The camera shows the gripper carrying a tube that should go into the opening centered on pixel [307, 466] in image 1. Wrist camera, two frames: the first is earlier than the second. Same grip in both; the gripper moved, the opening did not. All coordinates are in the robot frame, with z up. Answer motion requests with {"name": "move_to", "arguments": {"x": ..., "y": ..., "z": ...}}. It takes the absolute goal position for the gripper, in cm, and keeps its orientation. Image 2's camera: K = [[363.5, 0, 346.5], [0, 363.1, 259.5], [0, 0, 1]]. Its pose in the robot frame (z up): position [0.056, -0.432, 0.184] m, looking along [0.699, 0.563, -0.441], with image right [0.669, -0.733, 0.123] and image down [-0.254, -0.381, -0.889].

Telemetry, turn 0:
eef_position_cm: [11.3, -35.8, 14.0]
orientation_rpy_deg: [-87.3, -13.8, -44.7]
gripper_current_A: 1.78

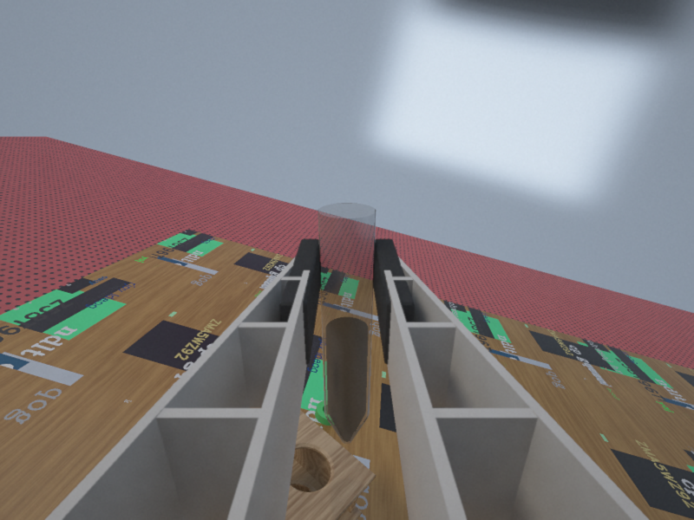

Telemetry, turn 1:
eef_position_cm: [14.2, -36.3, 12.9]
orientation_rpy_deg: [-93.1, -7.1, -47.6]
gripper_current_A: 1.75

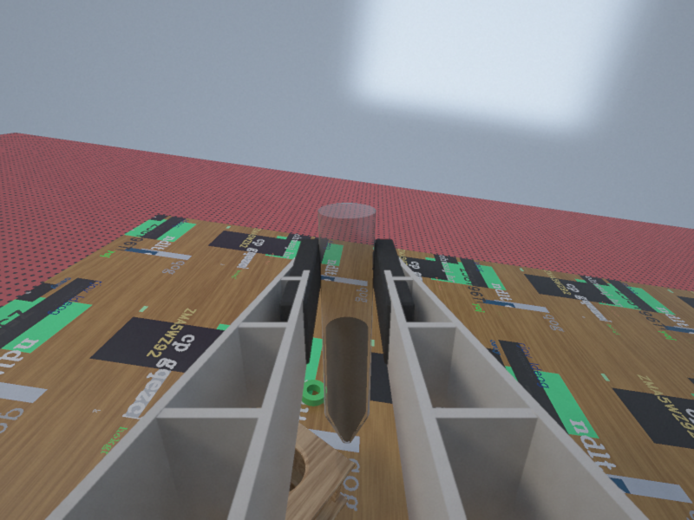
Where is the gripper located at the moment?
[14.2, -36.3, 12.9]

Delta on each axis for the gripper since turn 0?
[2.9, -0.5, -1.1]

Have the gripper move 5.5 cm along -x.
{"name": "move_to", "arguments": {"x": 8.7, "y": -36.3, "z": 12.9}}
